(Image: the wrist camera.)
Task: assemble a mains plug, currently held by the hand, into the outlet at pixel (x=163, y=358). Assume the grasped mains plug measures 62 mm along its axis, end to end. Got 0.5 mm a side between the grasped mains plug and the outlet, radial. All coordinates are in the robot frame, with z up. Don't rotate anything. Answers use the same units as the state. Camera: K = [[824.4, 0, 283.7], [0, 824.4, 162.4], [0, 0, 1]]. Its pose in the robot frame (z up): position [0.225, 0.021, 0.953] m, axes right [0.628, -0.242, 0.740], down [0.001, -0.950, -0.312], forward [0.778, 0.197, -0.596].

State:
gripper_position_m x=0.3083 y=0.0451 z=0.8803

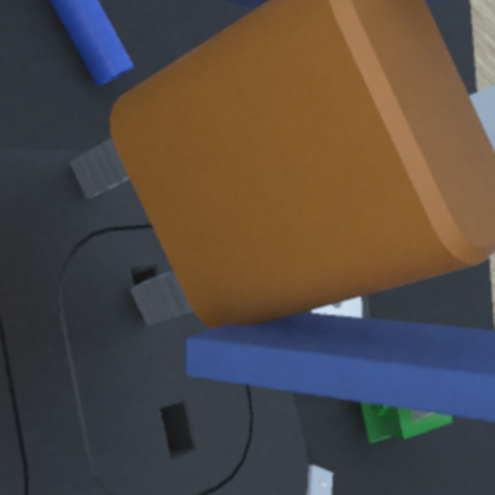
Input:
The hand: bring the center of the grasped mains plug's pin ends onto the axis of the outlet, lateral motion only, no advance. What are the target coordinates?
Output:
x=0.3133 y=0.0255 z=0.8803
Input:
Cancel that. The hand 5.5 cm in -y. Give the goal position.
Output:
x=0.3083 y=-0.0099 z=0.8803
